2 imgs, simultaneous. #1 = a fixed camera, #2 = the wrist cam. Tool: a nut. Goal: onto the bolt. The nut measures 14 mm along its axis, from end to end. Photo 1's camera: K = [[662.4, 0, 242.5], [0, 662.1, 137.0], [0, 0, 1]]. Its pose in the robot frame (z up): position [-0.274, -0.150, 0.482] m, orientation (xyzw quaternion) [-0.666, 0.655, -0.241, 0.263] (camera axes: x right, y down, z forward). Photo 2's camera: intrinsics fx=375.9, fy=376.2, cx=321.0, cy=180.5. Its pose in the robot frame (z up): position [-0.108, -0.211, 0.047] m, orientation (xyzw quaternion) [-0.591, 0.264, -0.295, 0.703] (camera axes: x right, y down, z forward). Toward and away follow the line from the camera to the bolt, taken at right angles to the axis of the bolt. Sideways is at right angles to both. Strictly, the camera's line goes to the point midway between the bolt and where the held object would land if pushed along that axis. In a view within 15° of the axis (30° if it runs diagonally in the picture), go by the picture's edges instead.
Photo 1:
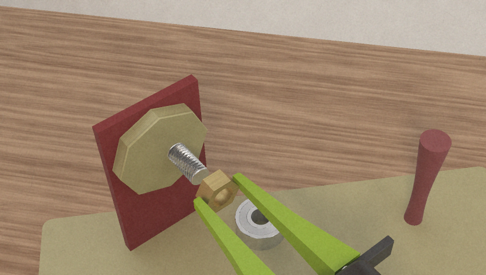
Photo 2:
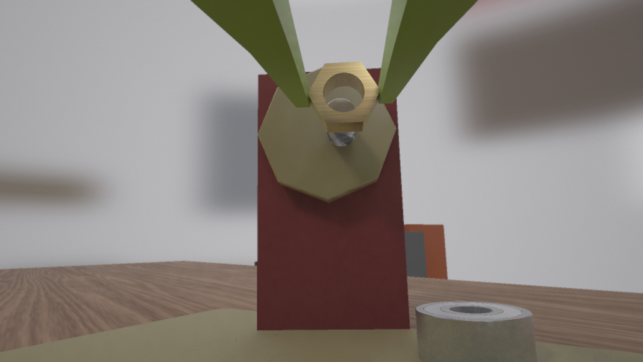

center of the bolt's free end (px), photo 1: (200,177)
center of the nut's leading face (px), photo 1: (212,185)
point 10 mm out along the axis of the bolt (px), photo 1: (208,185)
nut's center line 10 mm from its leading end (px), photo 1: (220,193)
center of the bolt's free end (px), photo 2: (340,113)
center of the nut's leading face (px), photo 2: (344,104)
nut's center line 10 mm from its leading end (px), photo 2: (343,95)
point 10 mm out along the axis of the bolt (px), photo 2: (339,105)
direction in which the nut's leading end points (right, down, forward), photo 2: [0.07, 0.16, 0.98]
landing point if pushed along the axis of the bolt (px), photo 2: (344,112)
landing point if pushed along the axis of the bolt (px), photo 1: (202,175)
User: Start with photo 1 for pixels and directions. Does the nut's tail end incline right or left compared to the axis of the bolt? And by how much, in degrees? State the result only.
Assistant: 0°
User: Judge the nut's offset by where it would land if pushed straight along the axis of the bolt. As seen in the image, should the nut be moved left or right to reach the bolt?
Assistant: Left
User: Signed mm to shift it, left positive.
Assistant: 2.0 mm
